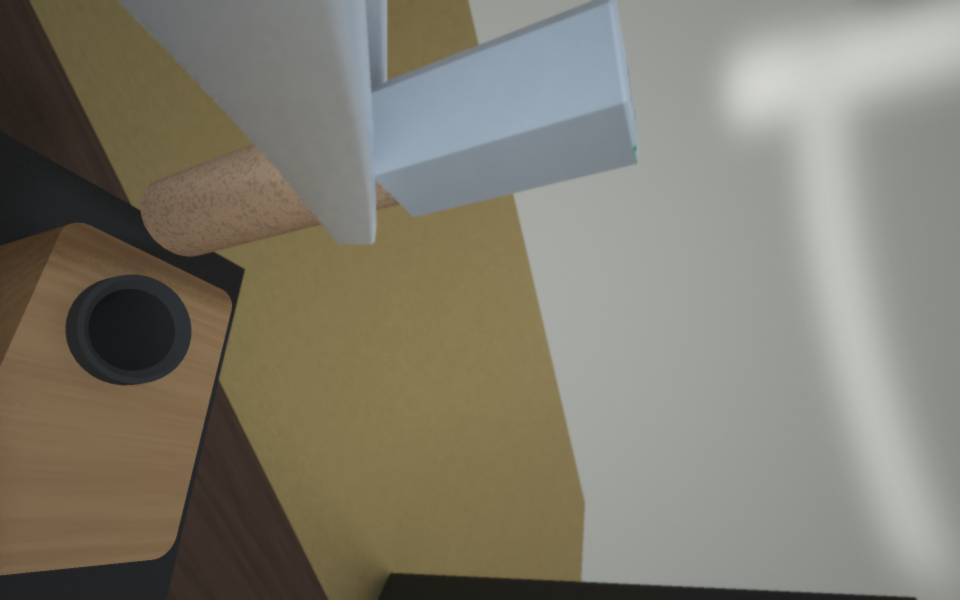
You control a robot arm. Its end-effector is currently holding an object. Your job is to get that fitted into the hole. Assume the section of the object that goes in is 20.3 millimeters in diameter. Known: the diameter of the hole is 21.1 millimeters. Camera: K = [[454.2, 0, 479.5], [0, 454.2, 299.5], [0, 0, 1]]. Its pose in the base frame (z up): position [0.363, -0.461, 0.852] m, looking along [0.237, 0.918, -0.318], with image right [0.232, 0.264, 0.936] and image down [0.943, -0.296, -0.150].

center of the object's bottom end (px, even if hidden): (178, 218)
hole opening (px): (140, 328)
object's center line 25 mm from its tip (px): (246, 197)
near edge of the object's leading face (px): (146, 223)
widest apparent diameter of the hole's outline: 87 px
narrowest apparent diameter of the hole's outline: 81 px
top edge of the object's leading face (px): (166, 187)
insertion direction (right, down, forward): [-0.94, 0.15, 0.32]
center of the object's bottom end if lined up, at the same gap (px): (173, 322)
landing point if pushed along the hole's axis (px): (146, 227)
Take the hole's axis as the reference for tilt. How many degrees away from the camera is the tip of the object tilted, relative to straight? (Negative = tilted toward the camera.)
5°
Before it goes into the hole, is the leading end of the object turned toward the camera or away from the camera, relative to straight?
away
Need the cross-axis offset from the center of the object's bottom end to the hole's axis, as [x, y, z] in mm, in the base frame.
[24.2, -12.1, 0.0]
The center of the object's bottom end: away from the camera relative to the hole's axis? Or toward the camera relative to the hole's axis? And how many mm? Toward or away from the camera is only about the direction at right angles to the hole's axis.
12 mm away
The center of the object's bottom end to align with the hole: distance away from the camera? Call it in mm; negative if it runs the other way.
-12
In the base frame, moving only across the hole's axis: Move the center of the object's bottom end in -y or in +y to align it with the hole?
-y
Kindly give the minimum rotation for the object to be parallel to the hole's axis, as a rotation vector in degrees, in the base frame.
[-5, 0, 0]
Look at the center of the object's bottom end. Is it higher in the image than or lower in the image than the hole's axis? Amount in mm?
24 mm higher
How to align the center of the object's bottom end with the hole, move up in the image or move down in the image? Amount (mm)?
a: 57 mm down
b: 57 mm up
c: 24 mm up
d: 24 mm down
d
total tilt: 5°
